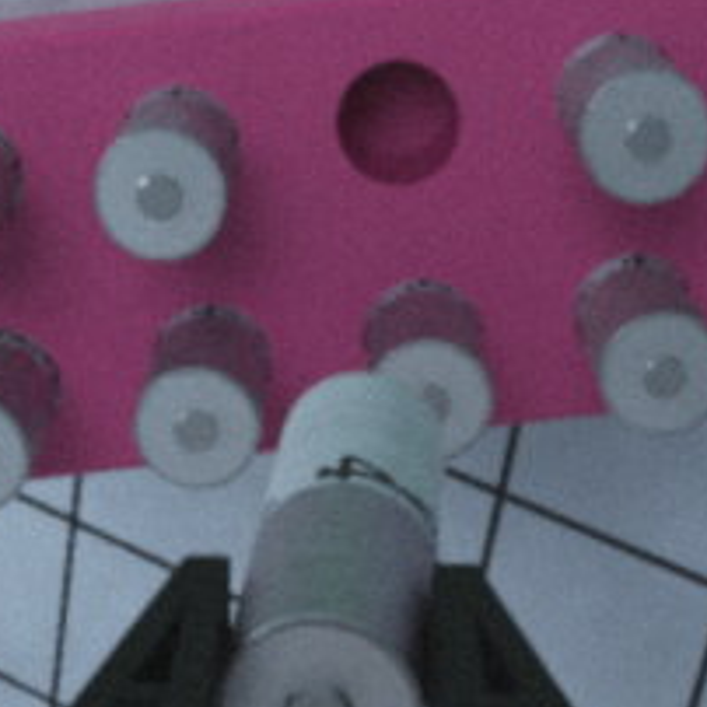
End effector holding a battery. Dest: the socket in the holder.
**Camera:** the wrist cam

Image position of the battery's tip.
(363, 448)
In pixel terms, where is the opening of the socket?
(398, 123)
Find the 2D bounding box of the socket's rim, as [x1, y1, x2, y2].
[336, 59, 460, 185]
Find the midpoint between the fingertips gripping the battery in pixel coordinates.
(329, 623)
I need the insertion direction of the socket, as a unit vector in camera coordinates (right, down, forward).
[-0.01, -0.40, 0.92]
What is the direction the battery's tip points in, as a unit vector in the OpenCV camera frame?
[0.05, -0.45, 0.89]
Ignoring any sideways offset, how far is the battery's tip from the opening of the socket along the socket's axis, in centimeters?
Unclear when looking along the axis: probably 5.90 to 8.60 cm. A side view would help.
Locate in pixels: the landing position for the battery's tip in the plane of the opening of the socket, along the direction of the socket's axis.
(361, 247)
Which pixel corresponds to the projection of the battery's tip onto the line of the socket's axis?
(415, 280)
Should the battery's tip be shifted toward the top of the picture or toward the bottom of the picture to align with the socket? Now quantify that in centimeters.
1.48 cm up
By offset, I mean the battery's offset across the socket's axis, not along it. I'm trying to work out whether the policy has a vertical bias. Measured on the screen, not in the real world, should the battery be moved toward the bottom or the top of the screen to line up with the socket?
Top
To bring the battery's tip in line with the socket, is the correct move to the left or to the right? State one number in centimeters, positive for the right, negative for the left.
+0.44
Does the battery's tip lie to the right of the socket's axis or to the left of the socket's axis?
left
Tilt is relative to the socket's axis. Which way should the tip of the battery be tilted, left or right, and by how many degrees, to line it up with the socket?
Left, 4 degrees
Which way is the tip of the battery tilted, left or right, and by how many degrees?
Right, 4 degrees
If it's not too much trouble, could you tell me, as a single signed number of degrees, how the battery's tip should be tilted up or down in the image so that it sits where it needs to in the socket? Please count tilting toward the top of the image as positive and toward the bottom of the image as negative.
-3°
